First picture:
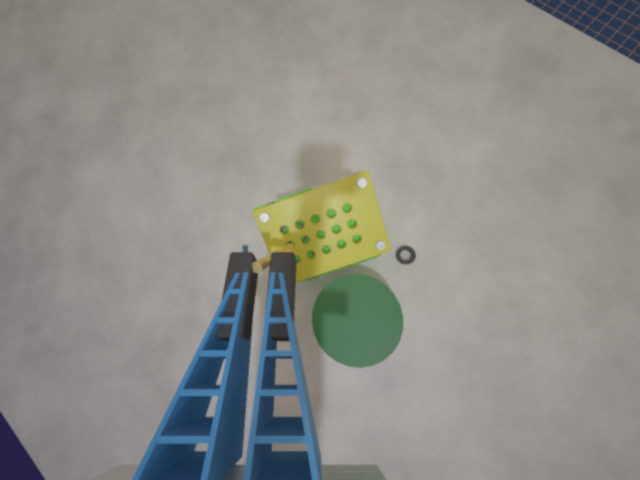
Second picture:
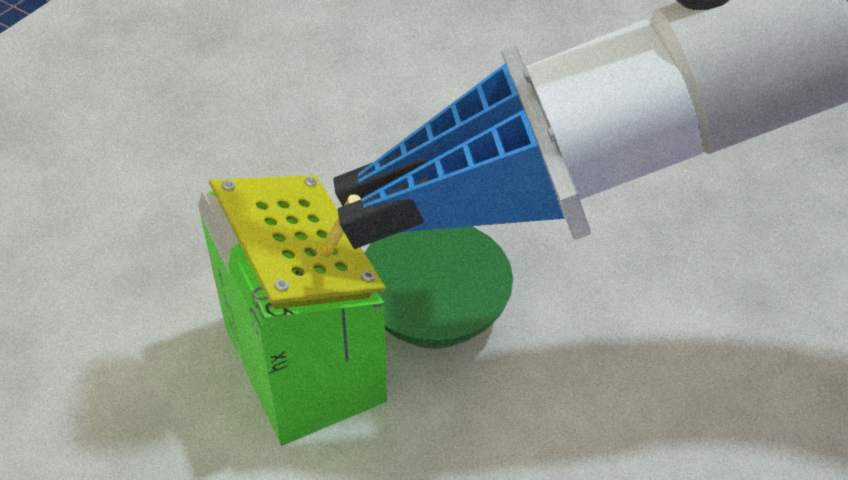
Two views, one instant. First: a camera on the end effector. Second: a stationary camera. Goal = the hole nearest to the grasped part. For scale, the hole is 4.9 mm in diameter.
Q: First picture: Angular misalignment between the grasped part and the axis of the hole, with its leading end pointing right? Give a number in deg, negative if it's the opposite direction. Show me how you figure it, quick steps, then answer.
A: Leading end at [290, 247]
30 mm back along its center line: [262, 264]
If it were straight, that would be at [282, 264]
The difference has a component of 20.5 px left
At about 2.42 px/mm, that's 20.5 / 2.42 = 8.5 mm
Its rear end leans asin(8.5 / 30) = 16° that way, so its leading end points right
Answer: 16
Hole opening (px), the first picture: [290, 245]
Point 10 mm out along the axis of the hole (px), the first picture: [287, 249]
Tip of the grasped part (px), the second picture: [325, 252]
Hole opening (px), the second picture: [320, 268]
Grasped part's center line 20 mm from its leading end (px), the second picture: [341, 223]
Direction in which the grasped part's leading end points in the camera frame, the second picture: [-0.37, 0.52, 0.77]
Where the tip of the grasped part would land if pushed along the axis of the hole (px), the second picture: [319, 266]
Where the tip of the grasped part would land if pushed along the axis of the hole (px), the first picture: [291, 244]

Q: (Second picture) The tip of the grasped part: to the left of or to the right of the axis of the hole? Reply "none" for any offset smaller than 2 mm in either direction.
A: none
